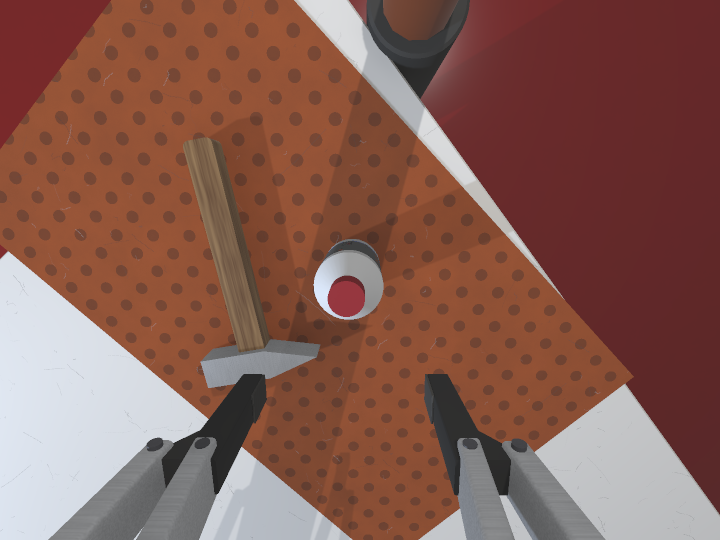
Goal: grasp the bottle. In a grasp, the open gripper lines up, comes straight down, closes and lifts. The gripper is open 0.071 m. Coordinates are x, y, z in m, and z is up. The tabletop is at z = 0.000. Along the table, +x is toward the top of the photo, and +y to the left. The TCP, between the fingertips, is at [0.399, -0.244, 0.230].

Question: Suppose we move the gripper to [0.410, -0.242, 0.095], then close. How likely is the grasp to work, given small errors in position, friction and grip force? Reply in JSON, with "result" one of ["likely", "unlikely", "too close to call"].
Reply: {"result": "likely"}

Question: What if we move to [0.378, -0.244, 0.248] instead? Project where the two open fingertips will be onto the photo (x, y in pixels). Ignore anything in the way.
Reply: [256, 458] and [429, 458]

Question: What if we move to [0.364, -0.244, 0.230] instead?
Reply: [270, 455] and [421, 455]

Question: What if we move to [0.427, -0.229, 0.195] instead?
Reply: [253, 303] and [387, 302]

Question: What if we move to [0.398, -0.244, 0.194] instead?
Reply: [283, 355] and [414, 355]
